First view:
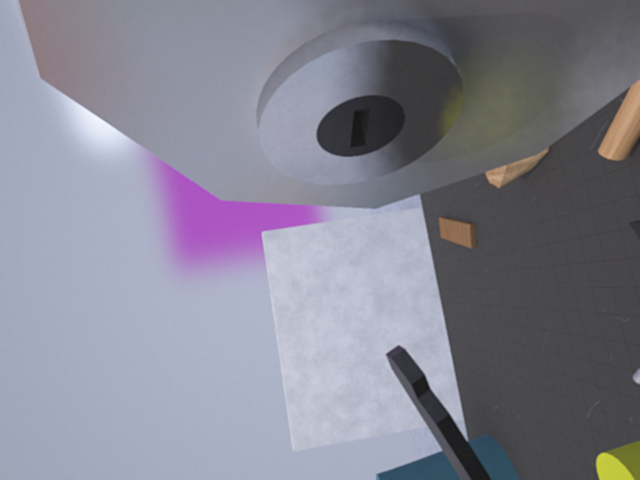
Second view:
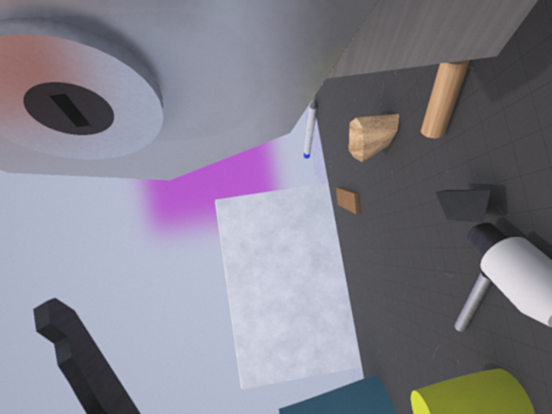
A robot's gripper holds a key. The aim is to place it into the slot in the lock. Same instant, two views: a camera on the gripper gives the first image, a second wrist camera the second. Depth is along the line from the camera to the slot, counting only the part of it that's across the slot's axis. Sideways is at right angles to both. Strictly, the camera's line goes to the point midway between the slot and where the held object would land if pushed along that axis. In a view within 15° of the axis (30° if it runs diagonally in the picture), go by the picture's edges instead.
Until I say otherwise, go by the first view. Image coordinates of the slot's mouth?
[360, 129]
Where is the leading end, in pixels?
[395, 351]
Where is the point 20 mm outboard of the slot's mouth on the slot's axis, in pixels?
[391, 248]
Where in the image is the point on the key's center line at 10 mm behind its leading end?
[437, 419]
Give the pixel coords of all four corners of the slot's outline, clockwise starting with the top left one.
[353, 110], [372, 108], [366, 145], [350, 147]
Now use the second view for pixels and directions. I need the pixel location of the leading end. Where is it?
[44, 303]
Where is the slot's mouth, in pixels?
[71, 111]
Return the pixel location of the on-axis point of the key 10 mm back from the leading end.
[82, 361]
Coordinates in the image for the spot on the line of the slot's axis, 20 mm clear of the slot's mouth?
[60, 214]
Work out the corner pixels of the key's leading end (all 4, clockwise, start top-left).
[32, 308], [46, 300], [55, 297], [42, 305]
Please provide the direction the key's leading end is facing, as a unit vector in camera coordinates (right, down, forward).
[-0.53, -0.85, -0.02]
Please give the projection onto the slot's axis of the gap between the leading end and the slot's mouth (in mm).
32.7
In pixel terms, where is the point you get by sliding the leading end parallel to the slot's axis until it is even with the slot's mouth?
[64, 120]
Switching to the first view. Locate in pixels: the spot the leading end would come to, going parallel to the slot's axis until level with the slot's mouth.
[344, 139]
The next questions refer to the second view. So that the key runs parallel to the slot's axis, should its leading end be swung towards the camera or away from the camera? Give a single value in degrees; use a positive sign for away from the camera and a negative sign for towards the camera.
6
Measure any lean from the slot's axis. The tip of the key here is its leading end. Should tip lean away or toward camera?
away
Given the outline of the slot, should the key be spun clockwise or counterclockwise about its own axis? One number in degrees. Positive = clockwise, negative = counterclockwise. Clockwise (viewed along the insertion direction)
0
